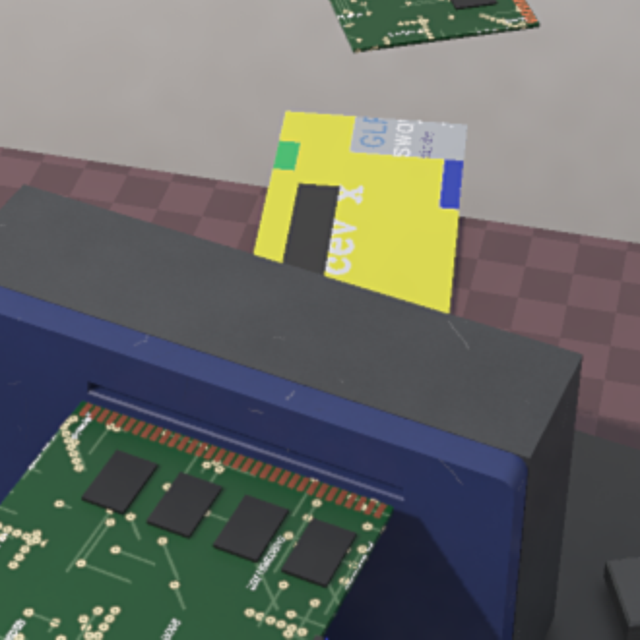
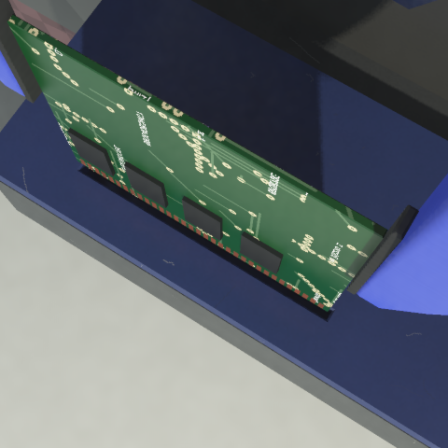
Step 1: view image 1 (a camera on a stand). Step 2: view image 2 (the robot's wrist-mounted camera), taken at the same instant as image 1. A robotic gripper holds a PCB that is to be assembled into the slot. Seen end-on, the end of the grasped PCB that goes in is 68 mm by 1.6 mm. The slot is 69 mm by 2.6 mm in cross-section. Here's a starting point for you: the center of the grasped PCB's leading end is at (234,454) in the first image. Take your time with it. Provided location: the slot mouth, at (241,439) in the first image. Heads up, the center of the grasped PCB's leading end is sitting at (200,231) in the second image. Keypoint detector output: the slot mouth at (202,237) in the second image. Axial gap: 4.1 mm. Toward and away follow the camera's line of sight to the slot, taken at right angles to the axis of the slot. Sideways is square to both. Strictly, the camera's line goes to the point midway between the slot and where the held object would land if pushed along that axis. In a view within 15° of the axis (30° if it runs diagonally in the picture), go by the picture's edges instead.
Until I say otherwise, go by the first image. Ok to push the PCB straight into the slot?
Yes. It's lined up and straight, so push it straight in.
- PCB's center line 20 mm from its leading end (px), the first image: (186,524)
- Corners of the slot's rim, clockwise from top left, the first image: (90,383), (400,488), (400,498), (91,392)
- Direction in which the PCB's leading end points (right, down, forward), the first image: [0.42, -0.52, 0.74]
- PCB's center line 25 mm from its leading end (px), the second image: (196,196)
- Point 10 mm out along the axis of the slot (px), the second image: (201,225)
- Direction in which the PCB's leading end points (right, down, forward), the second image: [0.01, 0.29, 0.96]
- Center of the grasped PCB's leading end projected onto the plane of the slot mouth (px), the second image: (201,236)
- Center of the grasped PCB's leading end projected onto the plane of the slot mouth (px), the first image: (243,440)
